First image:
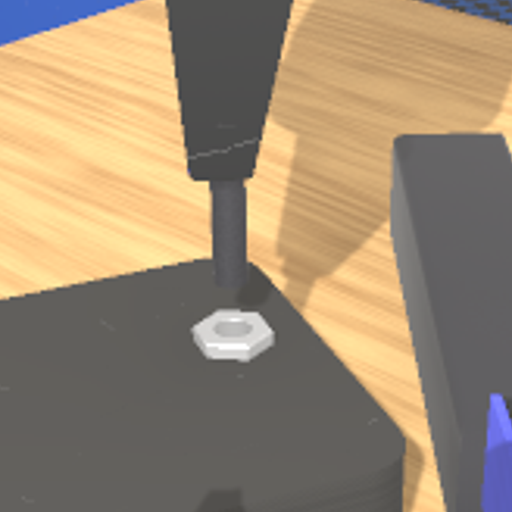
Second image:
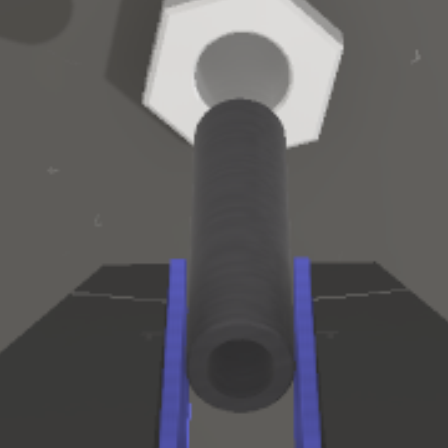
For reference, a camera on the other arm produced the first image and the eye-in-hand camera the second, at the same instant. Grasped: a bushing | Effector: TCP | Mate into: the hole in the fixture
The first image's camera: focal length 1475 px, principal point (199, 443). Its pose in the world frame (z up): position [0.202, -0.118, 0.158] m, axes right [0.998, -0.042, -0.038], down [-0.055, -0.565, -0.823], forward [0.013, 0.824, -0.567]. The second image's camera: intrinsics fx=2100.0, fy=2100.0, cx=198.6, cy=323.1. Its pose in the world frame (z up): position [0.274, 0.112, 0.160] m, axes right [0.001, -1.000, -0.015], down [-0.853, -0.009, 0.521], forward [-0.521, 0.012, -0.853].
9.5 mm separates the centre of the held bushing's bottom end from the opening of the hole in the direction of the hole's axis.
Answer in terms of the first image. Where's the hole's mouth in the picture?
(232, 327)

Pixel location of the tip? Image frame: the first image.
(230, 280)

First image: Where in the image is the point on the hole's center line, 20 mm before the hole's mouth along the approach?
(229, 226)

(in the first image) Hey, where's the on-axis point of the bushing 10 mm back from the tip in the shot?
(229, 228)

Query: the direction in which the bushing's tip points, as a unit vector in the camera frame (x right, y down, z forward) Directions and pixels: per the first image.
[0.04, 0.82, 0.57]

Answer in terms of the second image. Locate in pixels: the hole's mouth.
(242, 77)

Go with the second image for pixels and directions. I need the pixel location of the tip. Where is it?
(239, 140)

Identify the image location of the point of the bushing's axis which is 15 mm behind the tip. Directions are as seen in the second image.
(240, 251)

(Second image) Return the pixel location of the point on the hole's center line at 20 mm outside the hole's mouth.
(243, 213)

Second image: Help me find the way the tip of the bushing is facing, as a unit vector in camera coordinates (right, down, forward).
[0.02, -0.52, 0.85]

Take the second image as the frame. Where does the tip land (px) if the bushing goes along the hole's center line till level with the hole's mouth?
(239, 79)

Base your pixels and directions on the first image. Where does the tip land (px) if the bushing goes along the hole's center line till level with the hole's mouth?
(231, 327)

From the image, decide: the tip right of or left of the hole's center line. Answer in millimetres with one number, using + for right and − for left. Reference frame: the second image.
0

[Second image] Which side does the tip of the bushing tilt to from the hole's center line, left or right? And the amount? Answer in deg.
0 degrees

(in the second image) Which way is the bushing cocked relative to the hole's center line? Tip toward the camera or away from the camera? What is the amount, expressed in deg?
0 degrees
